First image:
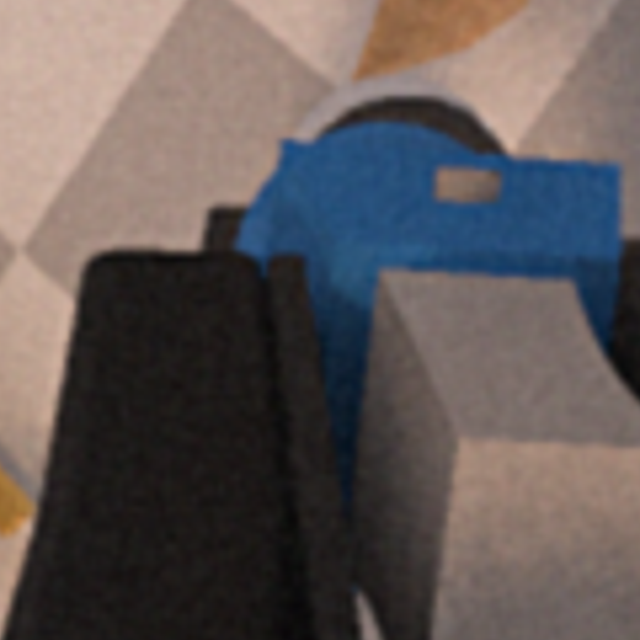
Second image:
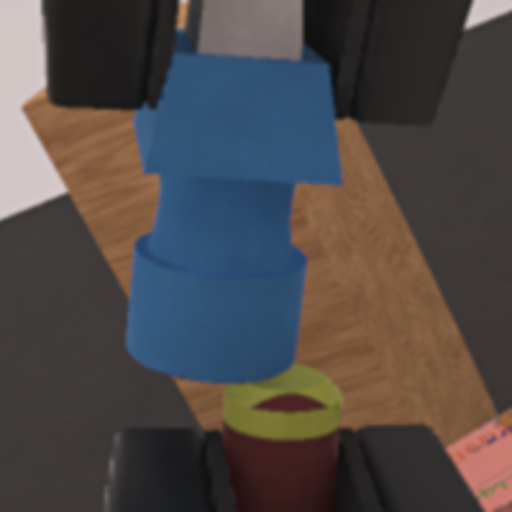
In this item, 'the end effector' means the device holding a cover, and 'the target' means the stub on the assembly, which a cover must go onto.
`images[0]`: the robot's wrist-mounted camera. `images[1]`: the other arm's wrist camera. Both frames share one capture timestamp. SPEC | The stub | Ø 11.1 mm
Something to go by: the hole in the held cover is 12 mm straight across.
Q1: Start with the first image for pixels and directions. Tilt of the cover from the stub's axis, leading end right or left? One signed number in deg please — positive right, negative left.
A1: -3

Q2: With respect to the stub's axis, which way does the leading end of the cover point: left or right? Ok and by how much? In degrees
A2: left, 3°

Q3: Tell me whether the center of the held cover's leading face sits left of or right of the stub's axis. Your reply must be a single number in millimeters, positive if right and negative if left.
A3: -5.9

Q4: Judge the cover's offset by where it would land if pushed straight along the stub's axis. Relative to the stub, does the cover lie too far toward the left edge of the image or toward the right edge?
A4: It lies too far toward the left edge.

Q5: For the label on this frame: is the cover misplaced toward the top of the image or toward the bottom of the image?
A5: Top

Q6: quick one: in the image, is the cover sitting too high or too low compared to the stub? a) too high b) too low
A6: a

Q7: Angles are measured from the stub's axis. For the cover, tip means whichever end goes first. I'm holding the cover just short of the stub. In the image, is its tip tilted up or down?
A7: Up

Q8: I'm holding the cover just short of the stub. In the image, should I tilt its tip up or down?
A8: Down
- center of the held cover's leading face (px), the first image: (379, 261)
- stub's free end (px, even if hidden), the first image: (478, 354)
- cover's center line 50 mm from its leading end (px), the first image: (531, 583)
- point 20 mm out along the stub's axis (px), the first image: (522, 440)
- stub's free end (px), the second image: (283, 376)
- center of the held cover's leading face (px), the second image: (210, 351)
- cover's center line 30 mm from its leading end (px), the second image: (239, 42)
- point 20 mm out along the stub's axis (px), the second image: (293, 165)
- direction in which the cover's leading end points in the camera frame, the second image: [-0.06, 0.97, 0.24]
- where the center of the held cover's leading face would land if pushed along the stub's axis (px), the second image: (210, 360)
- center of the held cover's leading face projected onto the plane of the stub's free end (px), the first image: (378, 259)

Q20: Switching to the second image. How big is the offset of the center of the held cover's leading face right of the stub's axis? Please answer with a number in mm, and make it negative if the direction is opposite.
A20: -7.1

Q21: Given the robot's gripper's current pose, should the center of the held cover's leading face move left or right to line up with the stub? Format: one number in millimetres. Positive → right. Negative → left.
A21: 7.1

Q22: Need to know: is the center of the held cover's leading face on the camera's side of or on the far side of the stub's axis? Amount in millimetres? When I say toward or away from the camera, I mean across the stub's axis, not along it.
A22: far side, 4.2 mm

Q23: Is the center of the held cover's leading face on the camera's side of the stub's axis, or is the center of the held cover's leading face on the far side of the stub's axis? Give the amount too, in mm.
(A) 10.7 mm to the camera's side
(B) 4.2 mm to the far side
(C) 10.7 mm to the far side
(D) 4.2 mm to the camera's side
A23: B
